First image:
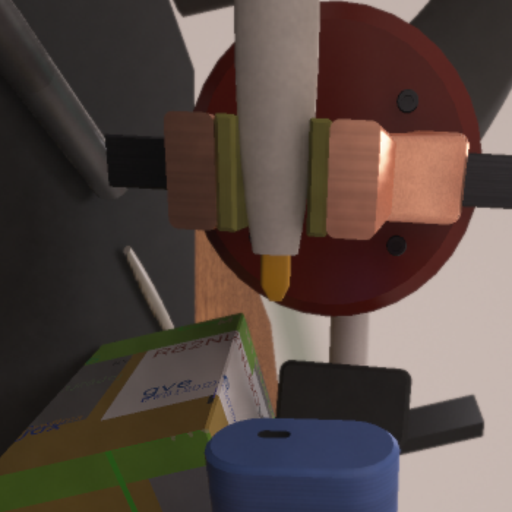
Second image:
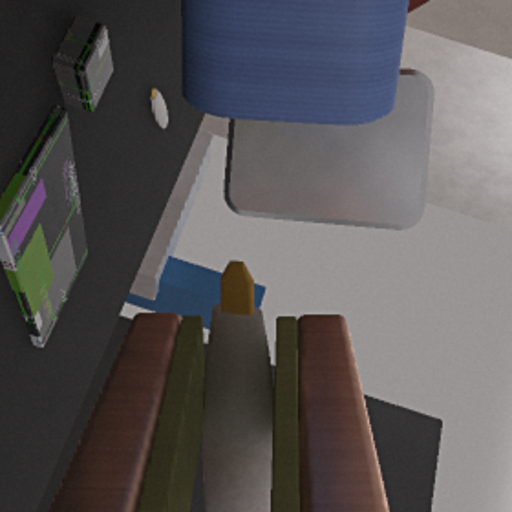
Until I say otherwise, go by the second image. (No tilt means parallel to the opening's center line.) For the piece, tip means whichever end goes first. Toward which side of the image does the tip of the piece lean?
Left
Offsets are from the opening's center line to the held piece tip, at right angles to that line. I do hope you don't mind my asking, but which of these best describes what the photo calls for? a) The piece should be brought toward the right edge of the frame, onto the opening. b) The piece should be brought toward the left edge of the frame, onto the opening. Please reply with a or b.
a
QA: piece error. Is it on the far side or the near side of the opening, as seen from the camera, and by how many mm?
Near side, 10.3 mm
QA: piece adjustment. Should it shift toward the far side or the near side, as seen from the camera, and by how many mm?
Far side, 10.3 mm
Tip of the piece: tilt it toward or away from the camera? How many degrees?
Toward, 5°
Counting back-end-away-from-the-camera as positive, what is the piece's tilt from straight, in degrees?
-5 degrees
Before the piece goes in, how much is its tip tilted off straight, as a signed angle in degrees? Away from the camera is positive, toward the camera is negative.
+5°
